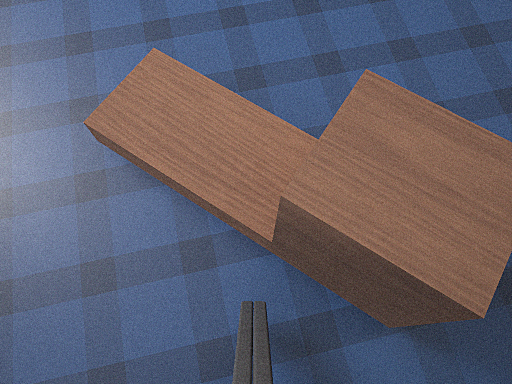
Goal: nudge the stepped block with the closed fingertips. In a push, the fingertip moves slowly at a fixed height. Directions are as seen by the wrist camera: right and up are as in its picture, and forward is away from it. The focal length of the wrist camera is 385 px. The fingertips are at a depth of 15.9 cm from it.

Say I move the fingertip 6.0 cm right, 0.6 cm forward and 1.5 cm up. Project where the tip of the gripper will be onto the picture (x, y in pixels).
(393, 269)

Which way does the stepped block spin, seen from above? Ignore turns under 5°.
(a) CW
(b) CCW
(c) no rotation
b

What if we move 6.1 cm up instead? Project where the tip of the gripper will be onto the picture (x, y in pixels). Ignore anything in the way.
(253, 160)
